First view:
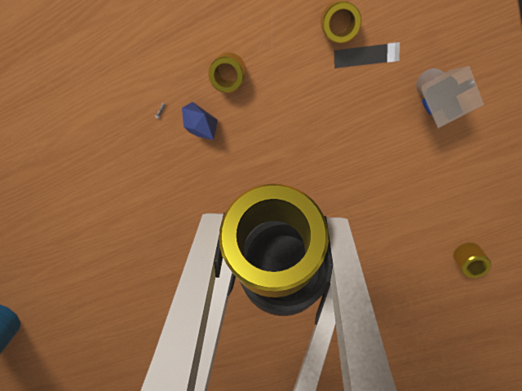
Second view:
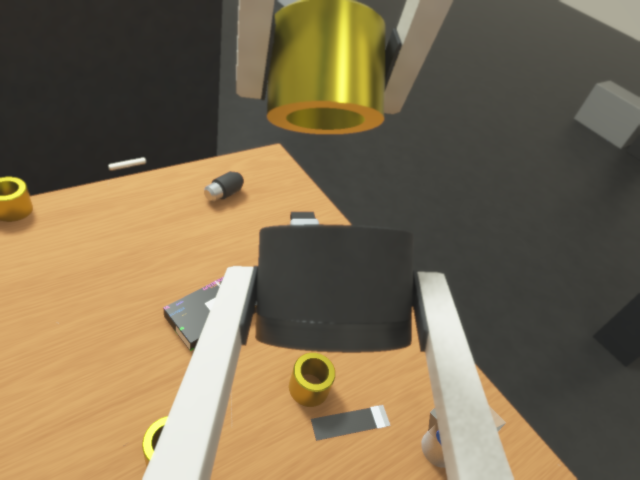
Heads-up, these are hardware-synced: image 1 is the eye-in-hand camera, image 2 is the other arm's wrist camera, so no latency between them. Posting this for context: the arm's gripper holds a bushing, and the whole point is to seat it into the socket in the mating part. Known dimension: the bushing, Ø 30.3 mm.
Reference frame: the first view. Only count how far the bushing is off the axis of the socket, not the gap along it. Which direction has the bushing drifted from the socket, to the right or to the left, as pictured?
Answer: It has drifted to the left.
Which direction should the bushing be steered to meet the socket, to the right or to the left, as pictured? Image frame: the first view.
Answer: It should be steered to the right.
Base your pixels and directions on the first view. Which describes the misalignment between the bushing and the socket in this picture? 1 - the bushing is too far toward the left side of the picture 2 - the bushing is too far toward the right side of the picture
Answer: 1
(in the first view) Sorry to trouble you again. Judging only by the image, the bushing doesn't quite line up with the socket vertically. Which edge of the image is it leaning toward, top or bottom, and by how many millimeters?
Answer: Bottom, 2.3 mm
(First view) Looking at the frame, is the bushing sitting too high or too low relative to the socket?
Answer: Too low
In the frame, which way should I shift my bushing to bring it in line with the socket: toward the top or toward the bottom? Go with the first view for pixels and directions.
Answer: top
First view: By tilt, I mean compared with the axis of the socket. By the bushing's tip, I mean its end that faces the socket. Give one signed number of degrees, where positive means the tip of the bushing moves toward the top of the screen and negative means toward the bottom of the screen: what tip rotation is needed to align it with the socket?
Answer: -2
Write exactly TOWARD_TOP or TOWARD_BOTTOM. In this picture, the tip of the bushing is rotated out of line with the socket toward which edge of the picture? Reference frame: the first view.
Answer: TOWARD_TOP
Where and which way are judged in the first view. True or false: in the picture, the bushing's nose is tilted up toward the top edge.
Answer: True
